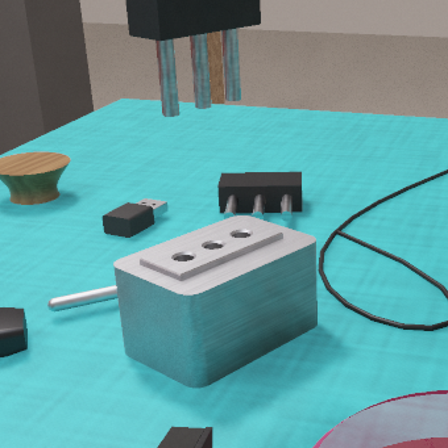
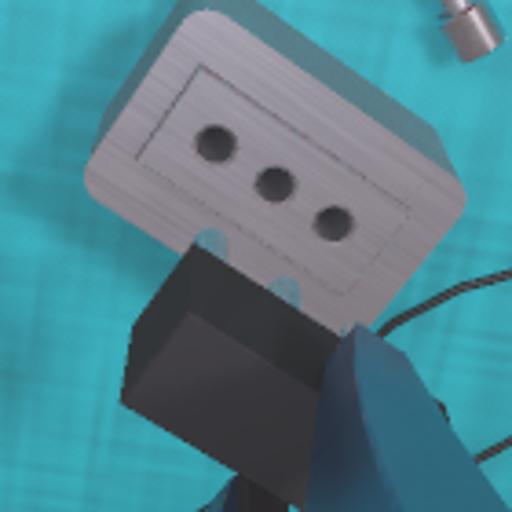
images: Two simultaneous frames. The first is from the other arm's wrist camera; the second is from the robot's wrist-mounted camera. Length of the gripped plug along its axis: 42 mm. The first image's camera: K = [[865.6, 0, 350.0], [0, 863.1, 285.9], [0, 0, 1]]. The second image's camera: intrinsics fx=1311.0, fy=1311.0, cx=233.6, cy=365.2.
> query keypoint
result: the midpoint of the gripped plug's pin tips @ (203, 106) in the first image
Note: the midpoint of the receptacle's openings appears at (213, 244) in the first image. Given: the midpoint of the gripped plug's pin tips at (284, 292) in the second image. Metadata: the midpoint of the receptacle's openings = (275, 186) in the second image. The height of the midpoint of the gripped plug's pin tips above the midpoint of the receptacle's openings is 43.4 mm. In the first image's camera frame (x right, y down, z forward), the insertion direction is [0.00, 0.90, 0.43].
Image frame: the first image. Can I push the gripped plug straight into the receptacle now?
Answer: Yes. It's lined up and straight, so slide it straight in.
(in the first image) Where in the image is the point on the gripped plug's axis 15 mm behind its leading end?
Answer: (199, 54)
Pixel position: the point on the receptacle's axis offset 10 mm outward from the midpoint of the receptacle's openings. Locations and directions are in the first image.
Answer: (211, 214)
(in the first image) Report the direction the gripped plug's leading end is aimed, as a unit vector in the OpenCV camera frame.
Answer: [0.00, 0.90, 0.43]
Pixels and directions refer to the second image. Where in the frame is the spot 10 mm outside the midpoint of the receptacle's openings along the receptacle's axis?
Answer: (277, 207)
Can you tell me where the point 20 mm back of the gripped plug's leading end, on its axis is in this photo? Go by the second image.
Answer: (290, 358)
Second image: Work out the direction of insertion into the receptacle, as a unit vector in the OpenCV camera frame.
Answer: [0.00, -0.45, 0.89]
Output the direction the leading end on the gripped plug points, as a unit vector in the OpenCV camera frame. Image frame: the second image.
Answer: [0.00, -0.45, 0.89]
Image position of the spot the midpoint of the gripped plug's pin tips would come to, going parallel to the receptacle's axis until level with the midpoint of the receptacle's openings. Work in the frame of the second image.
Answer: (275, 186)
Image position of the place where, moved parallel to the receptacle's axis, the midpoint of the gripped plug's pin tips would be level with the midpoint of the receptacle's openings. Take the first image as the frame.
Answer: (213, 244)
